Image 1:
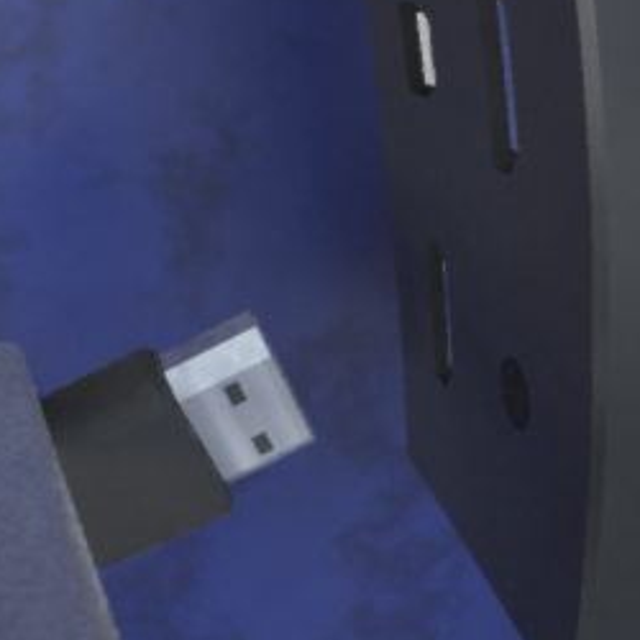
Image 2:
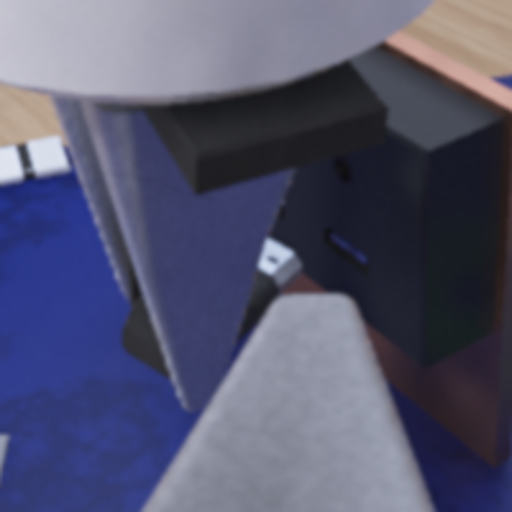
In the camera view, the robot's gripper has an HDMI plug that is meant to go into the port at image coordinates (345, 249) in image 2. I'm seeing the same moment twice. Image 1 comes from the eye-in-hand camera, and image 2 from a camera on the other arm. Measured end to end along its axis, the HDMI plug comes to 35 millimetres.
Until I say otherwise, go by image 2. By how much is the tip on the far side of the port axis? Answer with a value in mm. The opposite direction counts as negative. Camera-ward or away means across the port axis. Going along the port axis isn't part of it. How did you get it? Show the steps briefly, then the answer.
Image 2: tip at (272, 249), port at (345, 249)
Image 1: tip at (287, 382), port at (440, 315)
Let g be the gap along the axis, d the offset away from image 2's camera, and s the offset downward in image 2
s ≈ -5.8 mm
In image 2 it looks 12.2 mm out along the axis: 0.88 g + 0.48 d + 0.01 s = 12.2
In image 1 it looks 3.1 mm across the axis (down is positive): -0.96 d + 0.29 s = 3.1
Solving: g = 16.6 mm, d = -5.0 mm
So: -5.0
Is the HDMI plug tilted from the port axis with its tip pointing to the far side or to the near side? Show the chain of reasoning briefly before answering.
If it were straight, the HDMI plug would be seen about 64° from end-on
It's seen about 51° from end-on
Its rear end leans 64 - 51 = 13° to the near side, so its tip points to the far side
So: Far side
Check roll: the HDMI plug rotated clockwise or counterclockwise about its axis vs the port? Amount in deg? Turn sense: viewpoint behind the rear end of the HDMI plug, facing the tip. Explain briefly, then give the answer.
Across its tip, its midline runs from (242, 232) to (303, 266)
Matched to the port, that would run from (242, 238) to (303, 261)
So it's rolled about 11° clockwise
So: Clockwise, 11 degrees
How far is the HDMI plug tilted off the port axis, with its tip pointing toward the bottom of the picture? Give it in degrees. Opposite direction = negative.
-13
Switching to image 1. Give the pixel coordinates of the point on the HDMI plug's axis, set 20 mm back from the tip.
(83, 481)
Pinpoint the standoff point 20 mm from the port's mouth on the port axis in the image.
(237, 354)
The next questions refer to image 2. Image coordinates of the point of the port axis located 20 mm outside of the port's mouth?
(260, 289)
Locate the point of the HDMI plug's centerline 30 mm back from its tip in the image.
(166, 339)
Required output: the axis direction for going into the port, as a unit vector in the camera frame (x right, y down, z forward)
[0.79, -0.37, 0.49]
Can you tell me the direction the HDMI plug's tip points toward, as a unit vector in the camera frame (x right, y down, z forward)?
[0.55, -0.51, 0.66]
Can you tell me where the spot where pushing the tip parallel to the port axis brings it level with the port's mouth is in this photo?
(344, 217)
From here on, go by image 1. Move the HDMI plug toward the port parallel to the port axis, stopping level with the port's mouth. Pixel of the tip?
(469, 345)
